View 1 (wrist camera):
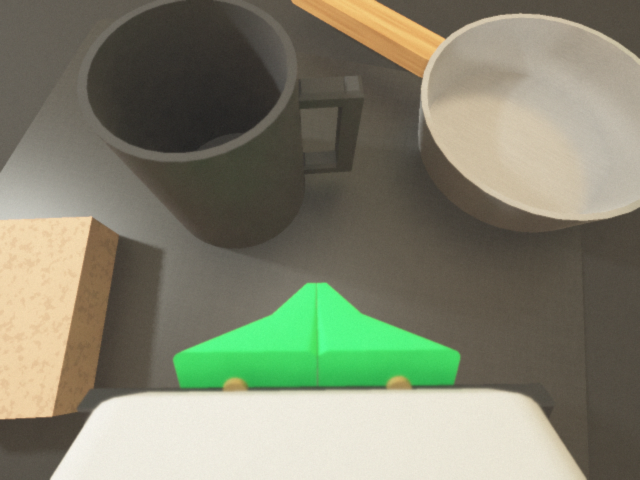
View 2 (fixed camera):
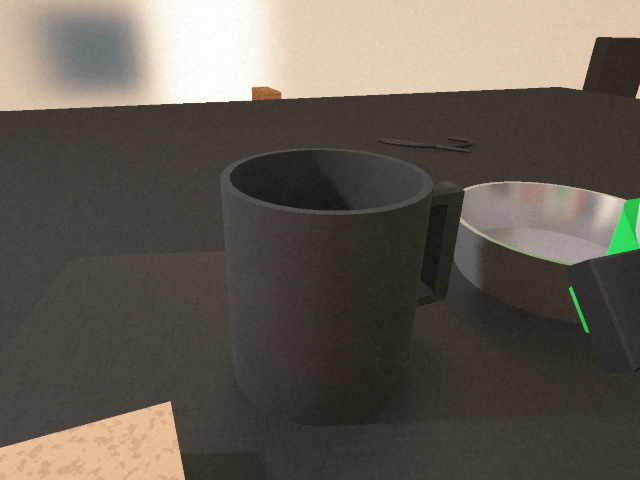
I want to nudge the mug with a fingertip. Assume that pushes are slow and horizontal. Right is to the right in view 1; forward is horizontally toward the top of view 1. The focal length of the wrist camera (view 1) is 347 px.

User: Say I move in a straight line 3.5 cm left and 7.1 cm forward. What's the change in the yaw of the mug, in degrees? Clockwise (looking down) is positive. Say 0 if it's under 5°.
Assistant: 0

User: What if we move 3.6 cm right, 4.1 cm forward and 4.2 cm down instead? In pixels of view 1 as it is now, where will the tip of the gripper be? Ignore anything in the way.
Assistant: [387, 234]

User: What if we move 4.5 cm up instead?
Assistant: [316, 261]

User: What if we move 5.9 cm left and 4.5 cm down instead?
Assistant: [194, 315]

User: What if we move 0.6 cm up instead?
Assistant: [316, 294]

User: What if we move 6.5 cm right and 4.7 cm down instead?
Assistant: [451, 316]

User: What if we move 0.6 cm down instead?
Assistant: [316, 300]
